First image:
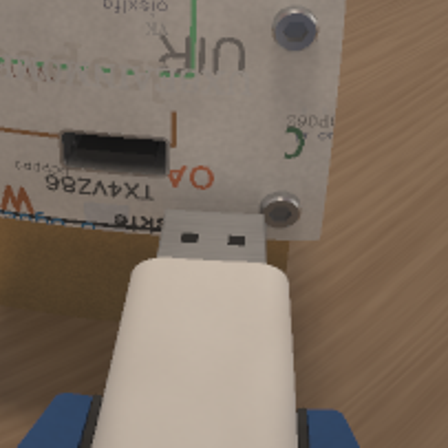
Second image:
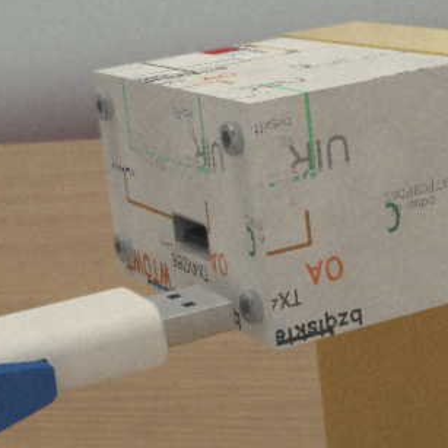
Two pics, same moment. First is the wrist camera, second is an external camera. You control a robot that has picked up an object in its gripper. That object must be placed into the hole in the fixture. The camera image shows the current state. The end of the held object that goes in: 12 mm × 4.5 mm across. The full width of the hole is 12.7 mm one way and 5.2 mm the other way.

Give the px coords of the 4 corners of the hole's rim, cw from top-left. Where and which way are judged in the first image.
[61, 131], [166, 140], [166, 175], [63, 166]
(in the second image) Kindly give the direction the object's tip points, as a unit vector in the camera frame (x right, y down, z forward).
[0.89, -0.17, 0.43]
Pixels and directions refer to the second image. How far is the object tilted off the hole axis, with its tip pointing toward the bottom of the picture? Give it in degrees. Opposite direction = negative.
0
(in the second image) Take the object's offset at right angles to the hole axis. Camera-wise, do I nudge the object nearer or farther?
farther
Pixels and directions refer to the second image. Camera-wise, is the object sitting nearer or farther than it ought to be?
nearer
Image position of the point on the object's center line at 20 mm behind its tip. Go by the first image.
[205, 339]
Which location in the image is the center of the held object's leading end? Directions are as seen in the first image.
[214, 224]
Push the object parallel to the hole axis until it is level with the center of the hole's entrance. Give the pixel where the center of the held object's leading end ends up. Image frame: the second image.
[232, 302]
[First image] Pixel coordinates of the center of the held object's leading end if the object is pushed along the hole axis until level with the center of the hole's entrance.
[215, 213]
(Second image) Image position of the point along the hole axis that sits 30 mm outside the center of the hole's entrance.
[9, 278]
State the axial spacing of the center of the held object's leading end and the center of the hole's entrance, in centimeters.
0.25
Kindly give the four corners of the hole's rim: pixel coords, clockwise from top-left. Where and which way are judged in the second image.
[172, 213], [206, 226], [210, 259], [176, 244]
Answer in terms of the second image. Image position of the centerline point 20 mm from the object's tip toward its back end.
[93, 337]
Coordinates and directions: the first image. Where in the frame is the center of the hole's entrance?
[114, 154]
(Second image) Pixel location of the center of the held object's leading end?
[217, 306]
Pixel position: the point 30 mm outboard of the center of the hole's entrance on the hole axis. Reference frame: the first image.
[58, 324]
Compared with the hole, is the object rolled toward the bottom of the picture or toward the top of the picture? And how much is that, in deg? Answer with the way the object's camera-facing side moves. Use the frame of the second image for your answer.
1° down
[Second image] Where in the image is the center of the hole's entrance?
[191, 235]
